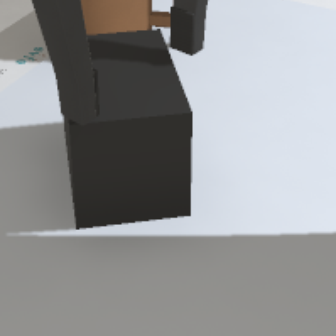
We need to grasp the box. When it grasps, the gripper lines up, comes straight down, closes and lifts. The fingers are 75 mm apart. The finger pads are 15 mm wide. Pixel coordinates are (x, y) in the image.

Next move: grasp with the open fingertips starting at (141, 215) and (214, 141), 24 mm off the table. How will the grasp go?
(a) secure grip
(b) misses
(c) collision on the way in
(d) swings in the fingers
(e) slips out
e
